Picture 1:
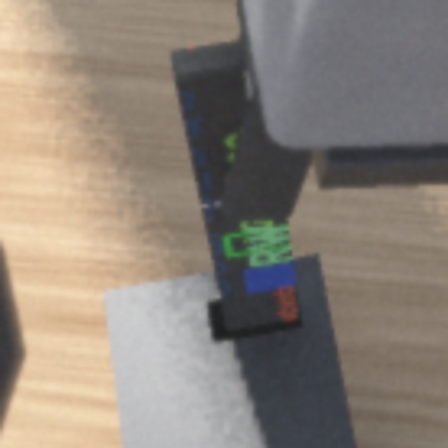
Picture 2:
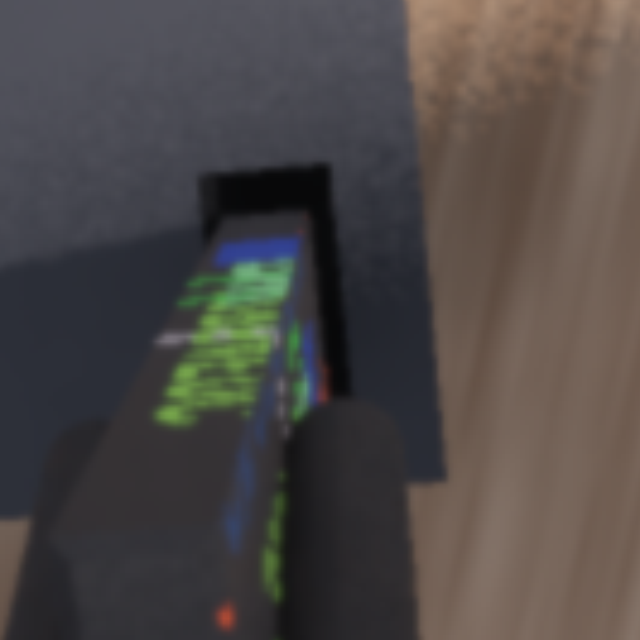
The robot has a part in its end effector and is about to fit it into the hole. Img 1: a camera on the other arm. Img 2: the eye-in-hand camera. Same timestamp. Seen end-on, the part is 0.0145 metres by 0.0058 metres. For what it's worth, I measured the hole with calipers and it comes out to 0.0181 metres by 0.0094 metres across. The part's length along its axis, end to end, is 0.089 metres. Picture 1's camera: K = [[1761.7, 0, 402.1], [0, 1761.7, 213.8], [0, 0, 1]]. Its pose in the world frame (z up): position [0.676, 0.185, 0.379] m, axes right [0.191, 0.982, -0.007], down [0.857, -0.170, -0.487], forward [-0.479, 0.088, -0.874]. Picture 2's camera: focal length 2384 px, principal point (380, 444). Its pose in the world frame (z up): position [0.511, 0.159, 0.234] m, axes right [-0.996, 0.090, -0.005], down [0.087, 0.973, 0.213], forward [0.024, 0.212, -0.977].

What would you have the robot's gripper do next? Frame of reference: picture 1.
Shift the part 1 mm left. Then slide it straight in.

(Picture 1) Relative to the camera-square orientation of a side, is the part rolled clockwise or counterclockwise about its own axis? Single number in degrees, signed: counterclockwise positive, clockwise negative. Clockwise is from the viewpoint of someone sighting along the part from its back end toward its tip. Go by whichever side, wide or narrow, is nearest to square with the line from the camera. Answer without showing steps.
0.3
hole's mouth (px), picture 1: (254, 314)
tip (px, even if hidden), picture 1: (261, 312)
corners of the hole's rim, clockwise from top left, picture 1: (205, 301), (296, 285), (303, 327), (212, 343)
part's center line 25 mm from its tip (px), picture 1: (251, 253)
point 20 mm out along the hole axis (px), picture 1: (246, 267)
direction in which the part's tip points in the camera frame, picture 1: [0.00, 0.49, 0.87]
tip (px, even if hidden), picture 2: (277, 314)
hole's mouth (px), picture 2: (276, 295)
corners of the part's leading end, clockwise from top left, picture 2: (238, 227), (298, 222), (315, 400), (257, 405)
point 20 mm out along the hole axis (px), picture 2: (261, 343)
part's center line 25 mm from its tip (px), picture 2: (258, 381)
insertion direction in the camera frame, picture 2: [0.00, -0.21, 0.98]
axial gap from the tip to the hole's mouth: 0 mm
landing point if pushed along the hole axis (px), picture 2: (277, 314)
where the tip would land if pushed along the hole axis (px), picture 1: (261, 313)
